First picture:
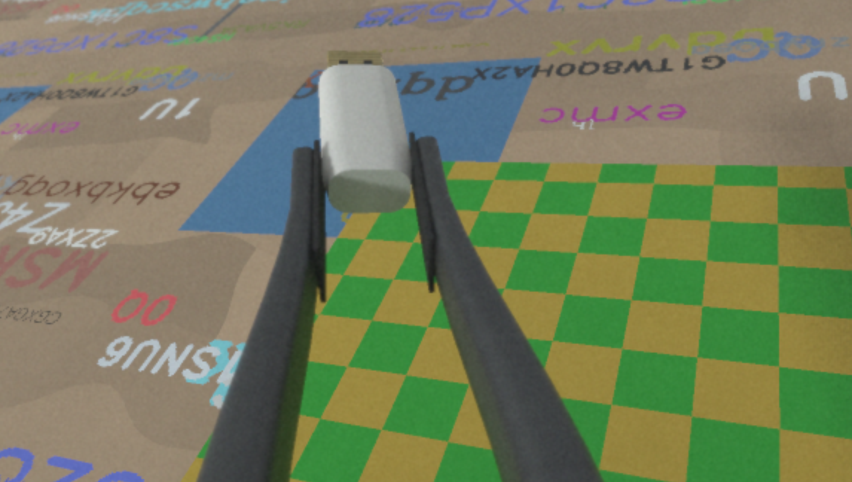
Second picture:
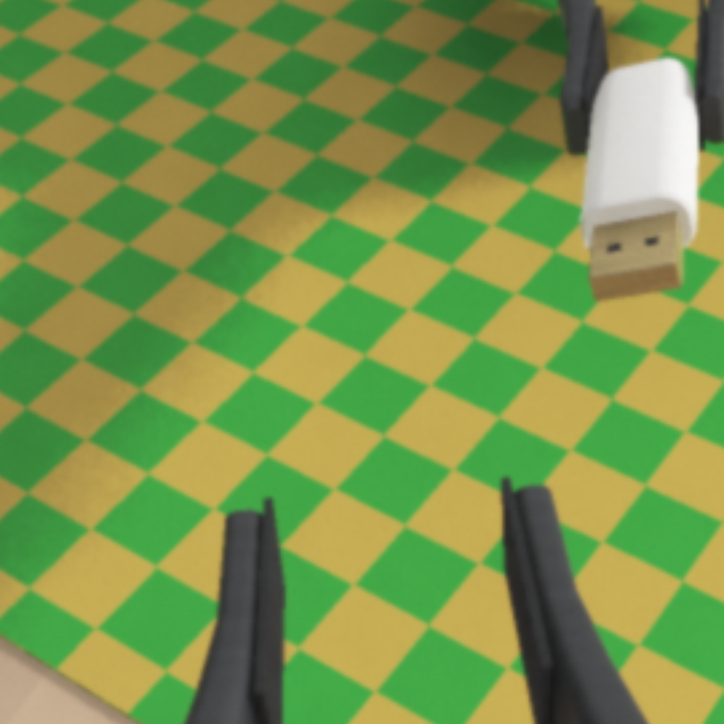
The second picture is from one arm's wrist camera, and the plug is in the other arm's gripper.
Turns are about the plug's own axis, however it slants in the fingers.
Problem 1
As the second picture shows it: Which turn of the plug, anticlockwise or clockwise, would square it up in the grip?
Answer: clockwise
